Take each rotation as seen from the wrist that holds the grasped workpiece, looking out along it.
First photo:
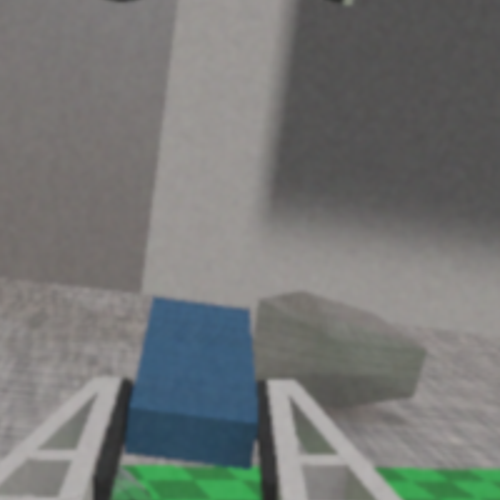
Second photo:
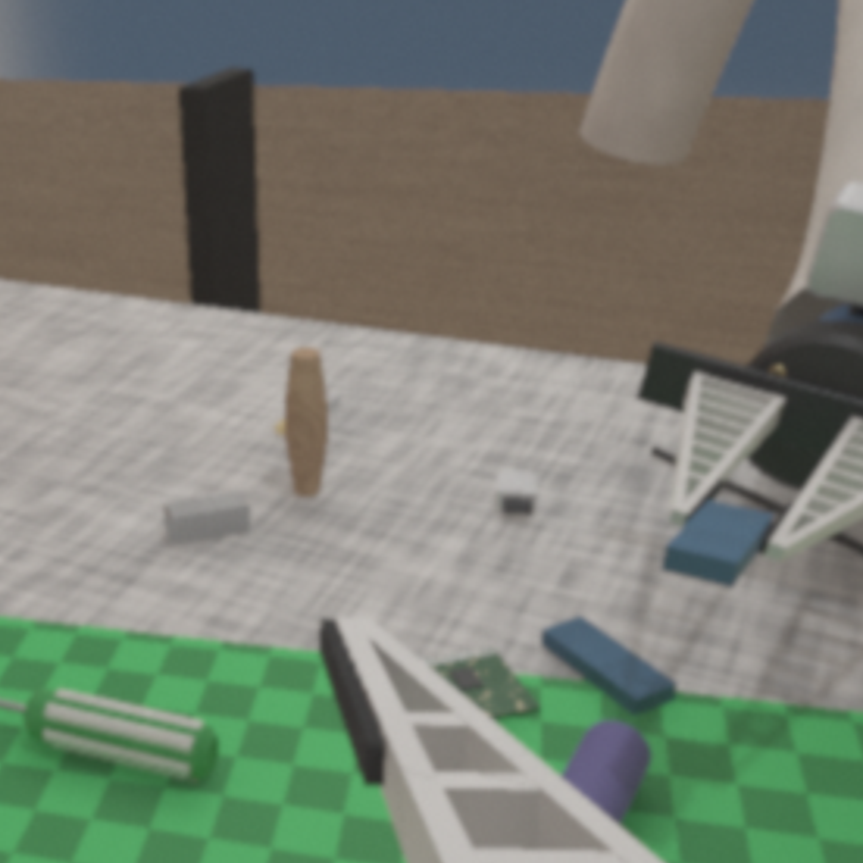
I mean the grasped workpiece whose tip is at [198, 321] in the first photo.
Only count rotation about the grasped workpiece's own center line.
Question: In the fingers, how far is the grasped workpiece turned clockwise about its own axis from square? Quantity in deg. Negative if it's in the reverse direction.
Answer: 7
